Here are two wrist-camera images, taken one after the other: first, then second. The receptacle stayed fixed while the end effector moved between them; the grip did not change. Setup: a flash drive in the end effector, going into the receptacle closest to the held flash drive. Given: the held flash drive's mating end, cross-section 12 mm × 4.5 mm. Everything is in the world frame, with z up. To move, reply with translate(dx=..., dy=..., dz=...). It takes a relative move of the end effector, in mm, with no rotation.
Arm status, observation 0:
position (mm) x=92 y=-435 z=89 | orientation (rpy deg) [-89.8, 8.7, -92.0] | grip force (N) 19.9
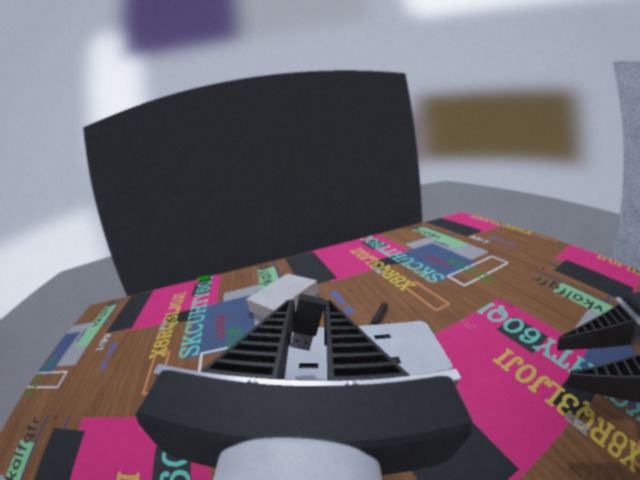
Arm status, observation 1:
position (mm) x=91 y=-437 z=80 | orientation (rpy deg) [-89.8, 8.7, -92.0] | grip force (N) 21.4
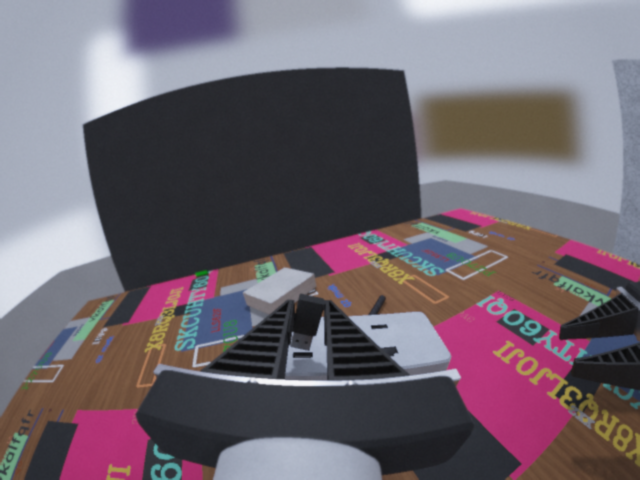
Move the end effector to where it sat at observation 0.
translate(dx=1, dy=2, dz=9)
